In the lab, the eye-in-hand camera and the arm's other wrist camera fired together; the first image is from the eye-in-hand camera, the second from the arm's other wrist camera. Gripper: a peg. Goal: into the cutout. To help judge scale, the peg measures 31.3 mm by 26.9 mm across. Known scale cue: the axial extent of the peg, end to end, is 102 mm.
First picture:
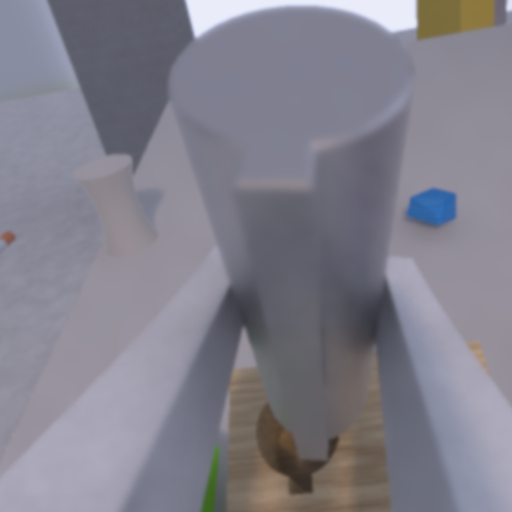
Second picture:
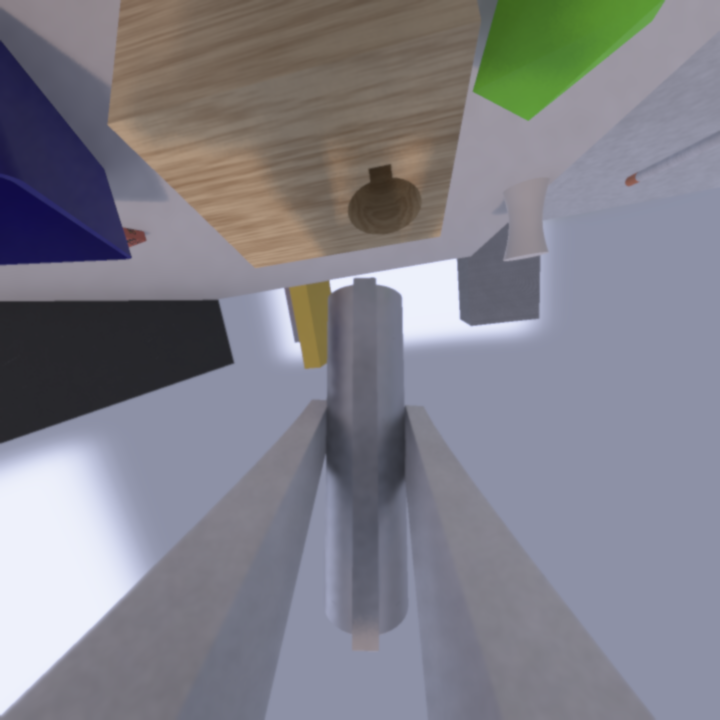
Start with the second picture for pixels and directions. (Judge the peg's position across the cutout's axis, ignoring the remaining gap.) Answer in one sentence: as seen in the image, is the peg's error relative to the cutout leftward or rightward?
Its error is leftward.
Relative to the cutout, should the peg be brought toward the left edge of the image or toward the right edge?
It should be brought toward the right edge.
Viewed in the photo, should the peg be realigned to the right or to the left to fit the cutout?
Right
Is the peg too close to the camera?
No.
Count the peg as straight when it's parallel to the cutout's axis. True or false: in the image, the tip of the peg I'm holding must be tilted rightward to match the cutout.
False
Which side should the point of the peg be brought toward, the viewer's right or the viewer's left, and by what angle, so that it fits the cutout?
The viewer's left, 5°
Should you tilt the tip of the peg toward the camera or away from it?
away
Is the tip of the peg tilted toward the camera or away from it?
toward
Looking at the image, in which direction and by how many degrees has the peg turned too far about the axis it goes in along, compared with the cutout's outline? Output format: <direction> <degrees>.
clockwise 8
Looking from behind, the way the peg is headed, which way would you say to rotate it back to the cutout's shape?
Counterclockwise.
